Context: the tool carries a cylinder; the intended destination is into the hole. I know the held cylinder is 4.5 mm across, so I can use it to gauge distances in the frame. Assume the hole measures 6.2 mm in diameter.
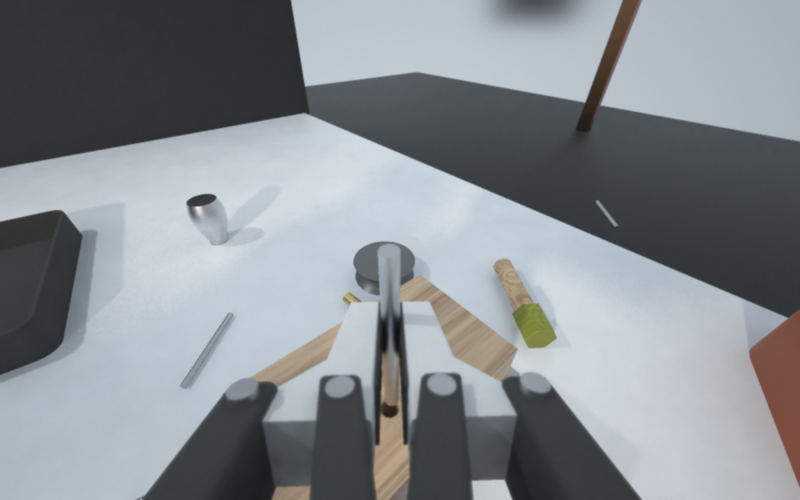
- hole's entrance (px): [390, 407]
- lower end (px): [391, 398]
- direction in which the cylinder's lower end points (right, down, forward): [-0.01, 0.78, 0.62]
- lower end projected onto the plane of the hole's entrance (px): [391, 407]

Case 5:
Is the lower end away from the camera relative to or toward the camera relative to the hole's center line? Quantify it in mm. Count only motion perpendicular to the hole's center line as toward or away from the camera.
0.0 mm

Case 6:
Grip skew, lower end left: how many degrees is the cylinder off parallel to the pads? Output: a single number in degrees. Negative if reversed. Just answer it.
0

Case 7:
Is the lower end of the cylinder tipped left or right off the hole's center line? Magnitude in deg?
0°
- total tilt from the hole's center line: 0°
